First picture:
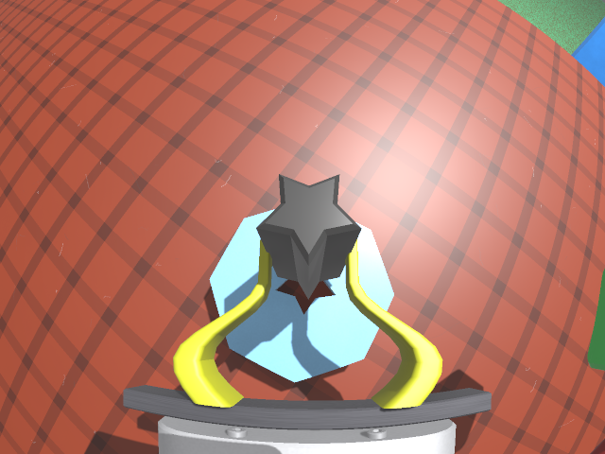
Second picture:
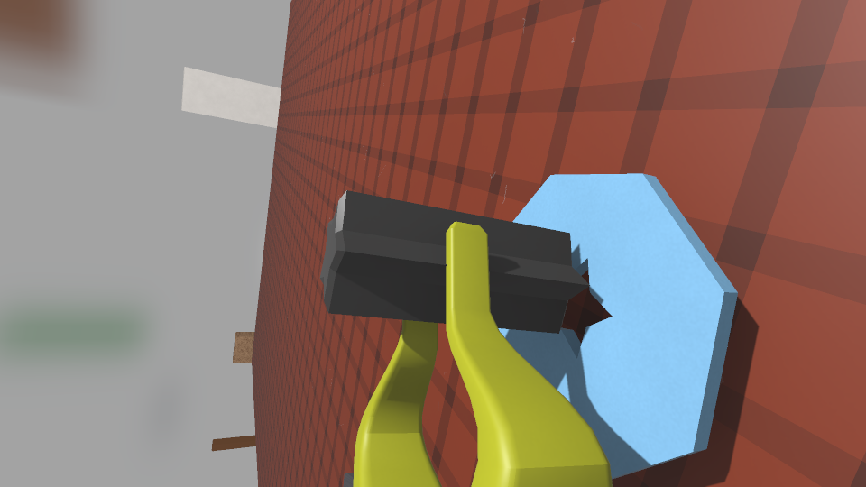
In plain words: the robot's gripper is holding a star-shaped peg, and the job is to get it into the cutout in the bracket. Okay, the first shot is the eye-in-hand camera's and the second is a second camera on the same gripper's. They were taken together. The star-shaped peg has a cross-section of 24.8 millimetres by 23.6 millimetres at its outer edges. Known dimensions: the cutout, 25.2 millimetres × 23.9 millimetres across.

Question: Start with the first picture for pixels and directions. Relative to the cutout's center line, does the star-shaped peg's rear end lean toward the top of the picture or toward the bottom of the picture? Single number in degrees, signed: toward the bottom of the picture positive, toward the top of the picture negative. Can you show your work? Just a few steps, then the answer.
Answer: Leading end at [308, 268]
50 mm back along its center line: [308, 222]
If it were straight, that would be at [320, 239]
The difference has a component of 16.9 px toward the top of the picture
At about 3.81 px/mm, that's 16.9 / 3.81 = 4.4 mm
Its rear end leans asin(4.4 / 50) = 5° that way, so its leading end points toward the bottom of the picture
Final answer: -5
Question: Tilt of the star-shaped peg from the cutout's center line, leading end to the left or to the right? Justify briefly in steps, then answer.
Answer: Leading end at [308, 268]
50 mm back along its center line: [308, 222]
If it were straight, that would be at [320, 239]
The difference has a component of 10.8 px to the left
At about 3.93 px/mm, that's 10.8 / 3.93 = 2.7 mm
Its rear end leans asin(2.7 / 50) = 3° that way, so its leading end points to the right
Final answer: right
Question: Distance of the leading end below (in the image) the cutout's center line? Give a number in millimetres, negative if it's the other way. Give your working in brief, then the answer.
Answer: Leading end at [308, 268], cutout at [306, 283]
Gap along the axis ≈ 3.4 mm
Pushed straight in, it lands at [308, 269]
Its miss has a component of 13.7 px toward the top of the picture
Scale that way ≈ 2.39 px/mm
Offset = 13.7 / 2.39 = 5.7 mm
Final answer: -5.7
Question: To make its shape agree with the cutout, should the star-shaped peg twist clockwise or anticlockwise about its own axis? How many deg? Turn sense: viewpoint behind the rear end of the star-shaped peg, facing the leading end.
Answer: clockwise, 4 degrees
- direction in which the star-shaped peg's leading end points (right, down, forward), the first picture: [0.02, 0.36, 0.93]
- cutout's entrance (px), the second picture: [570, 305]
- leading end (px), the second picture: [558, 282]
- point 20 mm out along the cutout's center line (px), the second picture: [505, 303]
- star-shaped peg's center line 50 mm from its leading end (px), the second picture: [366, 255]
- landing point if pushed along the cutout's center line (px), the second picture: [568, 282]
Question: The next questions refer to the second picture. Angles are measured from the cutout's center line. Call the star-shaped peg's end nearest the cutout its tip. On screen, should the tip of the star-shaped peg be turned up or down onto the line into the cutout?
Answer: up
